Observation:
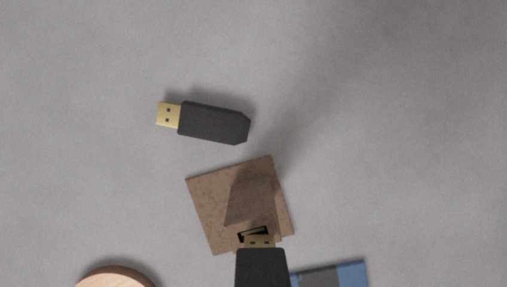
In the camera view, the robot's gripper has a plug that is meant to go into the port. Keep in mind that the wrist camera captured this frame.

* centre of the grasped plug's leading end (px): x=259, y=239
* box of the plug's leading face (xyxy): [244, 234, 274, 244]
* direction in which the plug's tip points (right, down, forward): [-0.02, -0.27, 0.96]
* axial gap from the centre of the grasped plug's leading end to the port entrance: 0.31 cm
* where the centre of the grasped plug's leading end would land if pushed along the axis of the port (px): x=259, y=235
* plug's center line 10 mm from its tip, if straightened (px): x=259, y=253
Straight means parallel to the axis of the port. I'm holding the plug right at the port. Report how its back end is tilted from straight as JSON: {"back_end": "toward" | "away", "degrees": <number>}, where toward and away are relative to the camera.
{"back_end": "away", "degrees": 2.5}
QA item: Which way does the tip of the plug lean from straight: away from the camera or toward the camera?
The tip leans 2.5° toward the camera.
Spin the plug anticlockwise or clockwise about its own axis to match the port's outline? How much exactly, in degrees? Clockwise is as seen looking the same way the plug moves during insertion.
16.1° anticlockwise
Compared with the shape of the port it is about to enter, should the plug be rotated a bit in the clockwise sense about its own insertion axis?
No
